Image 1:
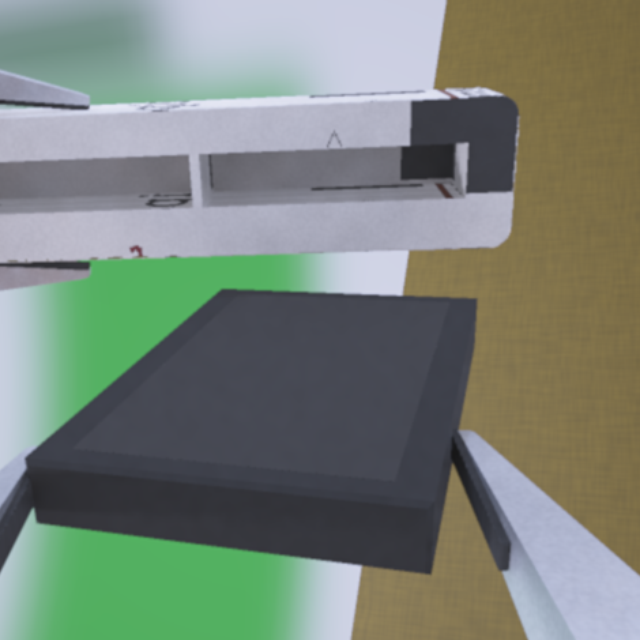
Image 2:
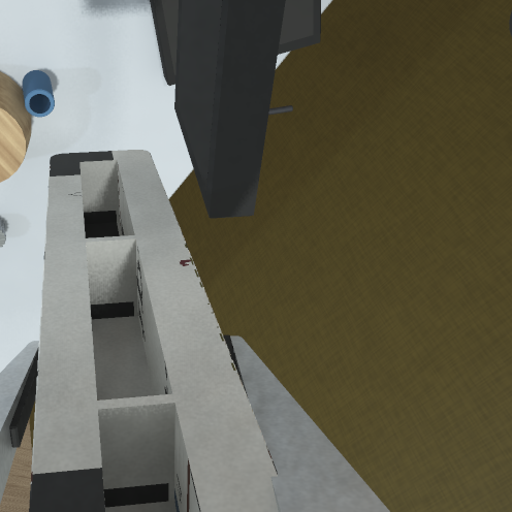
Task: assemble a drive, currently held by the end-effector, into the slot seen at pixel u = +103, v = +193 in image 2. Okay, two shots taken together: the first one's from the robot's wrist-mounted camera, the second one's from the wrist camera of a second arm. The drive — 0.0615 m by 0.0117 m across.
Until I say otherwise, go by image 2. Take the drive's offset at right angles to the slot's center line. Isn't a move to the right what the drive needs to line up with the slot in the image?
No
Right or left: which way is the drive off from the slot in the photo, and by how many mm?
Right, 31.1 mm
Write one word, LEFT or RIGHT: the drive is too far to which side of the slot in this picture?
RIGHT
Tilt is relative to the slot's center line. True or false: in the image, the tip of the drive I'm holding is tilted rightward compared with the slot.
False
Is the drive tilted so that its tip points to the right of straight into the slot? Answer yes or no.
no
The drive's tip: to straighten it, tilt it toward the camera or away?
Toward, by 13°.
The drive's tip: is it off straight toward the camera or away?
Away, by 13°.
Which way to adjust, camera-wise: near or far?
Near.
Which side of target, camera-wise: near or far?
Far.
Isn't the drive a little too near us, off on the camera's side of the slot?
No
